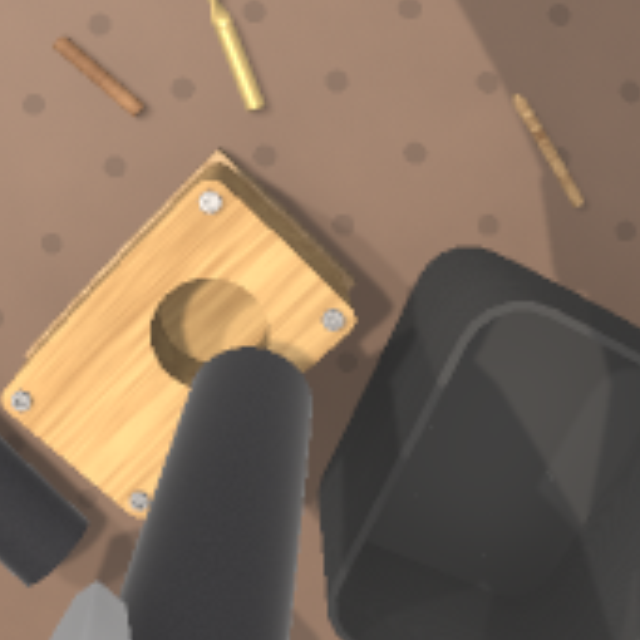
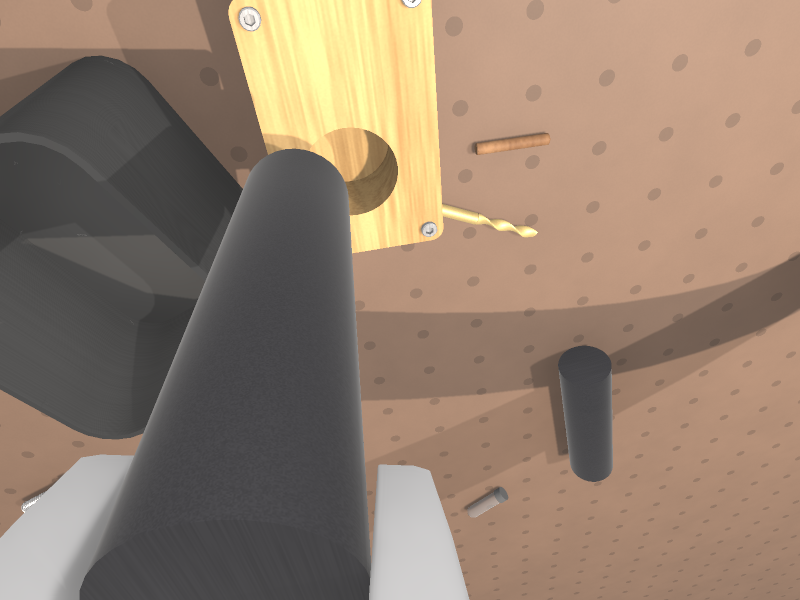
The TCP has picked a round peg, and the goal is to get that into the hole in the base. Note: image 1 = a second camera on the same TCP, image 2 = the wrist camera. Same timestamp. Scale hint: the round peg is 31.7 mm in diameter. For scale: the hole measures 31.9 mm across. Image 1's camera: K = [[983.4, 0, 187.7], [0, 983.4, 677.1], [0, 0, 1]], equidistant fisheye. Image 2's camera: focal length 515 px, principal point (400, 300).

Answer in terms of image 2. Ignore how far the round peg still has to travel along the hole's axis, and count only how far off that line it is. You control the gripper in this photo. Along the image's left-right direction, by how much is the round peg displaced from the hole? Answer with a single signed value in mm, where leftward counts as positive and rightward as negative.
+17.7 mm
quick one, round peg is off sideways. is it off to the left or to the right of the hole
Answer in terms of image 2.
to the left
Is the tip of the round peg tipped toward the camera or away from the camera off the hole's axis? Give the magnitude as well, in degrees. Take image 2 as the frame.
Away, 7°
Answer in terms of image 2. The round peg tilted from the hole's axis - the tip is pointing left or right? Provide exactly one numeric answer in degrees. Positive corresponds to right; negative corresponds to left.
+2
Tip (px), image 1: (250, 403)
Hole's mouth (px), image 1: (209, 335)
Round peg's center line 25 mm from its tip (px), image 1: (240, 448)
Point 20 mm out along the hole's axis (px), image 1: (205, 357)
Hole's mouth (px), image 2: (351, 174)
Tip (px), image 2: (297, 199)
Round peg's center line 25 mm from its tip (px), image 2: (291, 234)
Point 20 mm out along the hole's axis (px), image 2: (355, 203)
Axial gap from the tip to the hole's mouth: 15.6 mm
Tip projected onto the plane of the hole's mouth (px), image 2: (297, 176)
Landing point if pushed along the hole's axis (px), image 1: (251, 383)
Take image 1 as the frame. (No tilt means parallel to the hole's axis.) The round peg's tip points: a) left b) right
b
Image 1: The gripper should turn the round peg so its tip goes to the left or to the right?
So the tip goes to the left.
